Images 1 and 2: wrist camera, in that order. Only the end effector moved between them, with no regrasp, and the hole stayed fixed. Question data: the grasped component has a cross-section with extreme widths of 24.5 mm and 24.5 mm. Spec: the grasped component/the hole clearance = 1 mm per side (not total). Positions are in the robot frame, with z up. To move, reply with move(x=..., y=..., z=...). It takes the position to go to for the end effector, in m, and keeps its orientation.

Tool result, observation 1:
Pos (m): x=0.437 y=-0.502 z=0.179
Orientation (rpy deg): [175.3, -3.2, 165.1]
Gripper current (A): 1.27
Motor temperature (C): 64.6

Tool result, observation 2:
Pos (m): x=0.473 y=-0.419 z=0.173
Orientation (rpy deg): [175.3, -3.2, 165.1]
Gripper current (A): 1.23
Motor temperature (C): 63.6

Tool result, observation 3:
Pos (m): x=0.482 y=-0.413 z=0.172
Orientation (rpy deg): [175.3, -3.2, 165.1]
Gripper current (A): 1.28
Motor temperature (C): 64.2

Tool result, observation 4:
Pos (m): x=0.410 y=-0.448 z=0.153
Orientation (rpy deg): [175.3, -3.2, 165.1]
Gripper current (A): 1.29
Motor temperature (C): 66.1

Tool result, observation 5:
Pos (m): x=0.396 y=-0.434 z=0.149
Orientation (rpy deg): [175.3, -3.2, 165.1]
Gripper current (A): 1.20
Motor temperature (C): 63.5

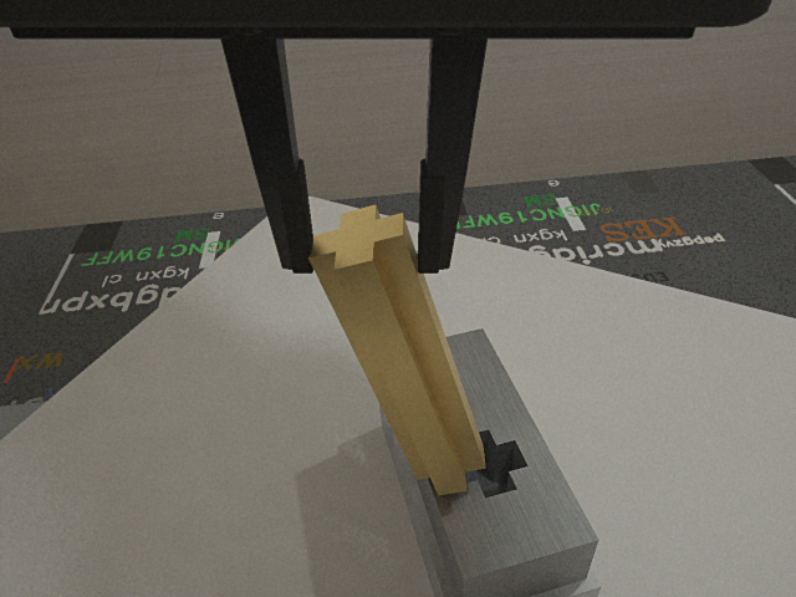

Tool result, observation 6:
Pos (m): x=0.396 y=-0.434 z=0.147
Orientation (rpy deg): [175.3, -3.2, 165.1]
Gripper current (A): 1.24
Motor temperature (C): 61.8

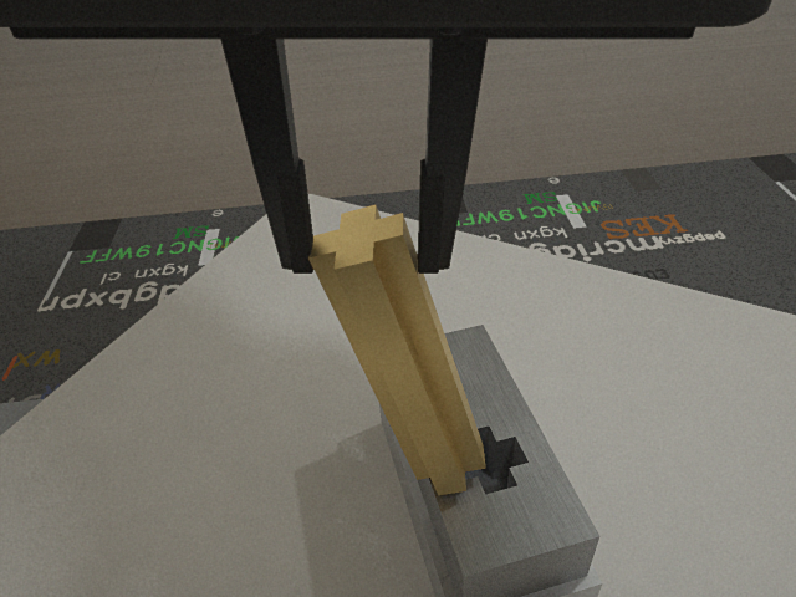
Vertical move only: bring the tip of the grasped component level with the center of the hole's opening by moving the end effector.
move(x=0.396, y=-0.434, z=0.144)
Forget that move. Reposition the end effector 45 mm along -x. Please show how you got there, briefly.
Now at x=0.396 y=-0.434 z=0.147
Move by x=-0.045 y=0.000 z=0.000
x: 0.396 - 0.045 = 0.351
y: -0.434 + 0.000 = -0.434
z: 0.147 + 0.000 = 0.147
Answer: move(x=0.351, y=-0.434, z=0.147)
